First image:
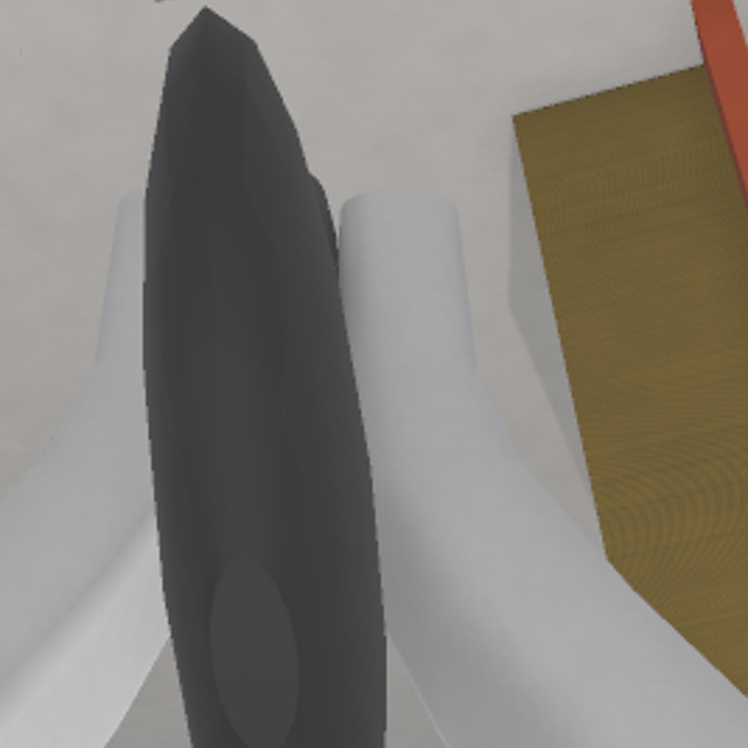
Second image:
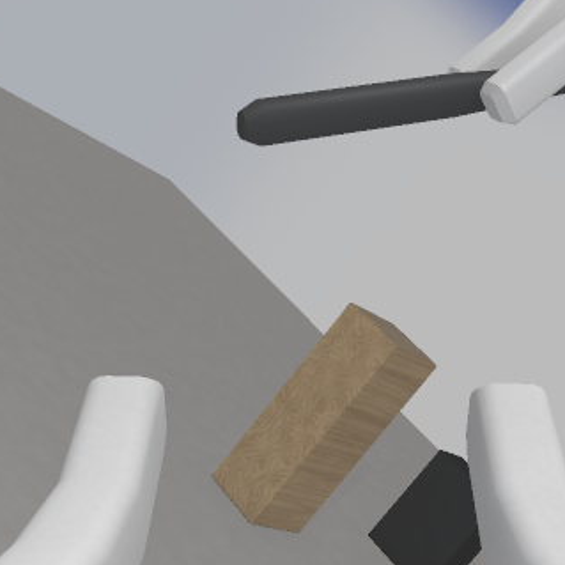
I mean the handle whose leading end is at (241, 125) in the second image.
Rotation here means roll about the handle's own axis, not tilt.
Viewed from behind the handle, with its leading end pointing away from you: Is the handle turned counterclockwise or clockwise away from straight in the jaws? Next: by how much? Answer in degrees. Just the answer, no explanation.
counterclockwise, 9°
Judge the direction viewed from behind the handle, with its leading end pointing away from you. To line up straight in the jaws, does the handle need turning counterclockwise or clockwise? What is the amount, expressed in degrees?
clockwise, 9°
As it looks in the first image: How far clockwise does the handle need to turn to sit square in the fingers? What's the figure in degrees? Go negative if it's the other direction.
9
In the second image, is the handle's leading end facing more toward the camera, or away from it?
toward
